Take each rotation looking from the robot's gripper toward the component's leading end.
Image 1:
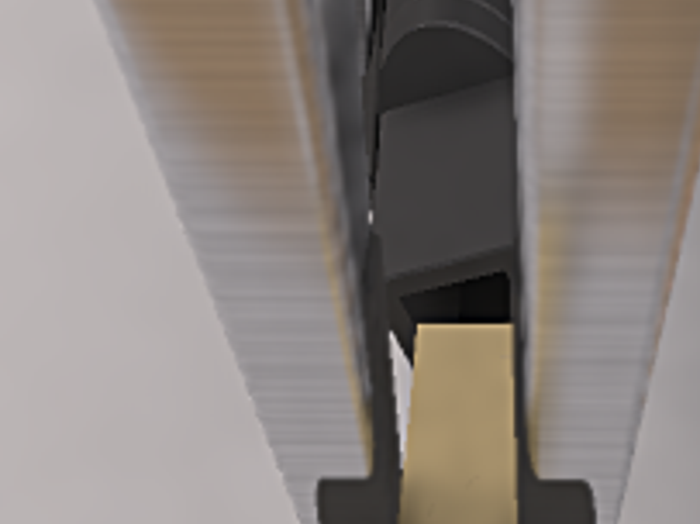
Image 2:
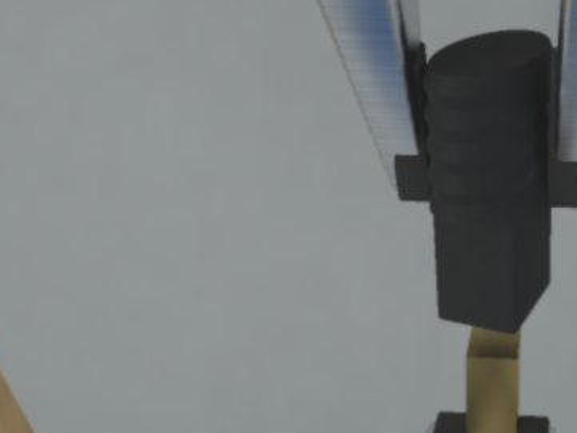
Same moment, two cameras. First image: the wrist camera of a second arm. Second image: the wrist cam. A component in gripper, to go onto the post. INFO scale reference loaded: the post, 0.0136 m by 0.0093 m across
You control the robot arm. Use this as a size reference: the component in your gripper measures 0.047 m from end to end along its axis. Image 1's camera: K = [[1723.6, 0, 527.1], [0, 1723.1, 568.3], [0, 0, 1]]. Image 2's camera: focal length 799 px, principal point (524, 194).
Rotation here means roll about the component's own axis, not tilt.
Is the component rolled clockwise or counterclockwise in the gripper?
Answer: clockwise
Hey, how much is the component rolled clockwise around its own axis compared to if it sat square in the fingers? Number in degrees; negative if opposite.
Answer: 18.0
